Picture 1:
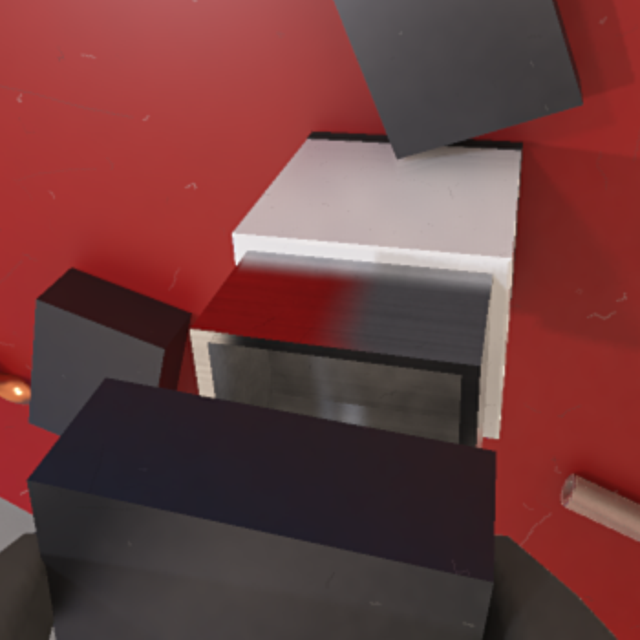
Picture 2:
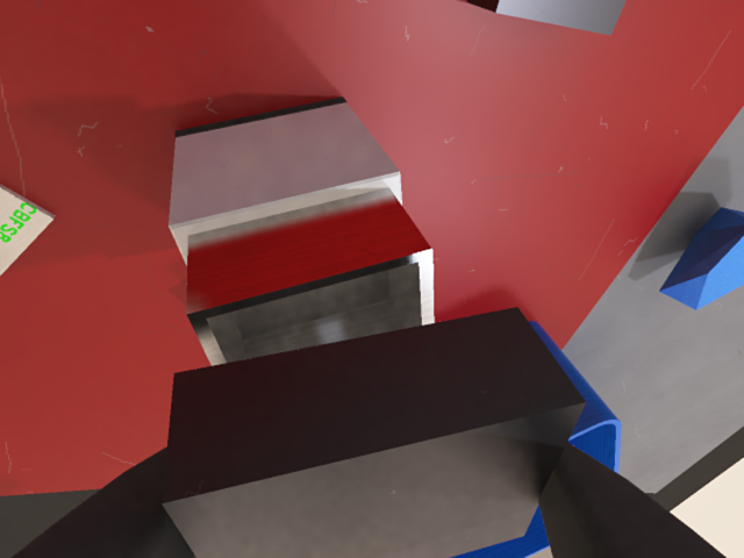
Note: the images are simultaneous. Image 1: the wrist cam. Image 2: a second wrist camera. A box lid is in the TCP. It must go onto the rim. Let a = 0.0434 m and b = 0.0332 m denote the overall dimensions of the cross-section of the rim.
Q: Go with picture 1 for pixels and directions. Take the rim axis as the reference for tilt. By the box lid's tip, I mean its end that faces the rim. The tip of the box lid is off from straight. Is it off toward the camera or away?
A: away
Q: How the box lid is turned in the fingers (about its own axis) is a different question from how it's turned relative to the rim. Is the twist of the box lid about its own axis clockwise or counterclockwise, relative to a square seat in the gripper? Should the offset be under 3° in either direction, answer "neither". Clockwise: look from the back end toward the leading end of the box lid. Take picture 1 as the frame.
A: neither
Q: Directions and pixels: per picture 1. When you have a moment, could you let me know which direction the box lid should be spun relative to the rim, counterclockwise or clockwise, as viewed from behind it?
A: Counterclockwise
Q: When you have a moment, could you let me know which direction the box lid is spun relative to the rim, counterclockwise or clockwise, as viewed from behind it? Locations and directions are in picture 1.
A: Clockwise
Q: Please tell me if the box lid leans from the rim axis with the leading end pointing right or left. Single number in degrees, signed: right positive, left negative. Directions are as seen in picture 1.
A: -2
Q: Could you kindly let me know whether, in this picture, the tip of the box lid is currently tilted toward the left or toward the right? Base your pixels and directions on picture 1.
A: The tip is tilted toward the left.
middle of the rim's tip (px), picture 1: (332, 434)
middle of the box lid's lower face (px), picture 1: (289, 524)
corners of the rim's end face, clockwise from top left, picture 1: (189, 329), (481, 366), (471, 537), (214, 489)
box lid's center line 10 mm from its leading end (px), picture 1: (267, 589)
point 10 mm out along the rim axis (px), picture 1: (314, 484)
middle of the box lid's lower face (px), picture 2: (360, 416)
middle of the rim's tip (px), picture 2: (329, 345)
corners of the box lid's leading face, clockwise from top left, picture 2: (174, 371), (516, 305), (481, 445), (233, 507)
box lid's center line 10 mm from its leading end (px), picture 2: (375, 472)
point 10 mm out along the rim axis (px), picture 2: (341, 384)
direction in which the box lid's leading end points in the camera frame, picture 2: [-0.24, -0.62, 0.75]
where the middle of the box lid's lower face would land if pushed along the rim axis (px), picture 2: (337, 343)
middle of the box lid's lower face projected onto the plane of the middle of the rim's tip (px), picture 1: (323, 432)
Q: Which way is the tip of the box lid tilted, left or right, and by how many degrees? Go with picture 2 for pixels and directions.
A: Right, 3 degrees
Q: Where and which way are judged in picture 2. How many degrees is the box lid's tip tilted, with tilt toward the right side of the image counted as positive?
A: 3°
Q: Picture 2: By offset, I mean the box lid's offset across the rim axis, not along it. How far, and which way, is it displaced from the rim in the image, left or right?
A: 1.4 mm right
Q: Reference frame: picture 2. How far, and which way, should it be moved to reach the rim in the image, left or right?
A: 1.4 mm left
